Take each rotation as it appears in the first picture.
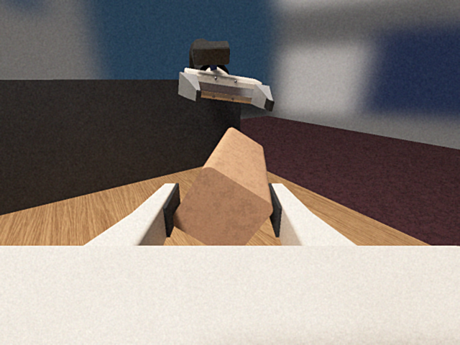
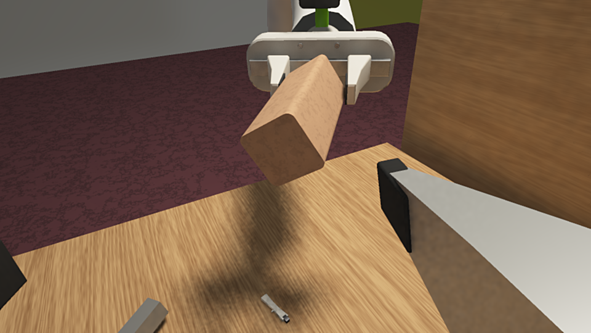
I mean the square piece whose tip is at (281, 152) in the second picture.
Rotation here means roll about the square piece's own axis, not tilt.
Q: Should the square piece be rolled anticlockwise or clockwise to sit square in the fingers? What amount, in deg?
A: 32° anticlockwise

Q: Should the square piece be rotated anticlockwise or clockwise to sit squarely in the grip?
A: anticlockwise
